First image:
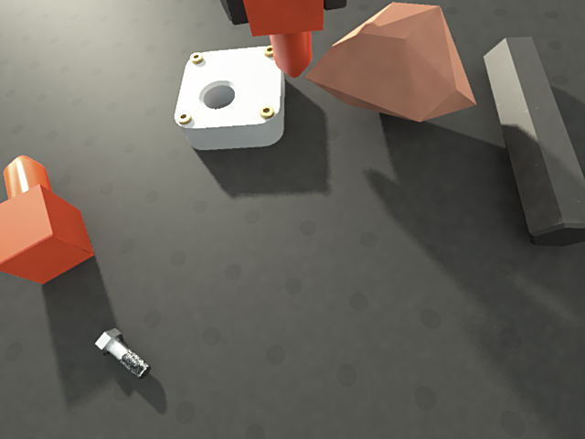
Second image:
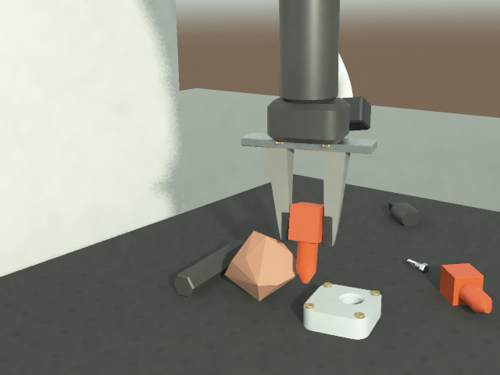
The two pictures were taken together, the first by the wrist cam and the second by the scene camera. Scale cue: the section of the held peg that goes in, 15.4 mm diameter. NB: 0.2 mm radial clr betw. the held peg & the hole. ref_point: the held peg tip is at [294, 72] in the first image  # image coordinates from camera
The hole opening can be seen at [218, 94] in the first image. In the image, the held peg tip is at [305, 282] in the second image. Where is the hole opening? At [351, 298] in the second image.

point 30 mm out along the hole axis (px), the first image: [194, 33]
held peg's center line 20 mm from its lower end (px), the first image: [290, 36]
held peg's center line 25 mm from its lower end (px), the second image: [307, 250]
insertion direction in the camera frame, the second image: [0.02, 0.96, 0.27]
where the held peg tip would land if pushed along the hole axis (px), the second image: [305, 291]
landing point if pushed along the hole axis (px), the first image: [295, 86]

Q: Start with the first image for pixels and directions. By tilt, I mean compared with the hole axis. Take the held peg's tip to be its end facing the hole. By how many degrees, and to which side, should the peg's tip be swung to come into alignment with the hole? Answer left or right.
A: 2 degrees, left

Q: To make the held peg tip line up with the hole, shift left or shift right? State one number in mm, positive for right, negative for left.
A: -36.2

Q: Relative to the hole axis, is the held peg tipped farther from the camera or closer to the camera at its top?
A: closer

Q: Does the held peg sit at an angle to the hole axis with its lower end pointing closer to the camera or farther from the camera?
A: farther

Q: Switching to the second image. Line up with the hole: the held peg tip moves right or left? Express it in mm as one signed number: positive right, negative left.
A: 35.3

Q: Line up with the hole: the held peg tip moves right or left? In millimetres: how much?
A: 35.3 mm right
